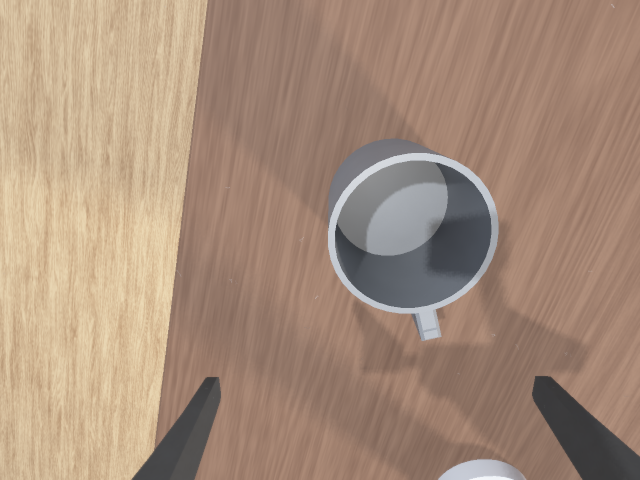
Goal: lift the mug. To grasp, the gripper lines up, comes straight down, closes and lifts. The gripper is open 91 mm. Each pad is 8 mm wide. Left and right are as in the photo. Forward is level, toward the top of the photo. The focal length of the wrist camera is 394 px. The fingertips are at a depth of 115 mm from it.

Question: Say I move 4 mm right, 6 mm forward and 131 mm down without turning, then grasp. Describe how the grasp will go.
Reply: It's held firmly, and lifts cleanly.
